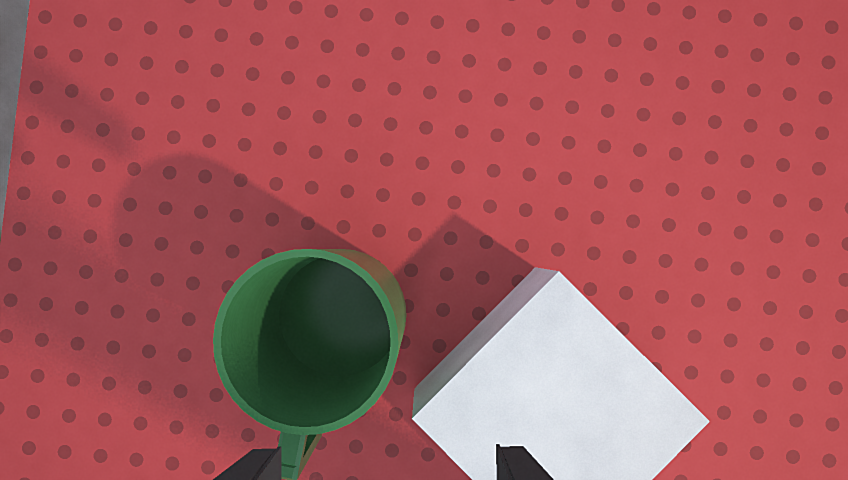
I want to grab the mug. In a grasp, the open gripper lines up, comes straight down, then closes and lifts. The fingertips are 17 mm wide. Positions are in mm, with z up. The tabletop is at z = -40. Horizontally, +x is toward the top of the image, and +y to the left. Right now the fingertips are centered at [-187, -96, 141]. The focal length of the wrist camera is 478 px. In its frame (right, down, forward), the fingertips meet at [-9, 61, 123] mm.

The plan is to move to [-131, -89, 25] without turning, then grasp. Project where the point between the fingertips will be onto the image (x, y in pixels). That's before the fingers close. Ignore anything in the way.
[392, 255]

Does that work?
No
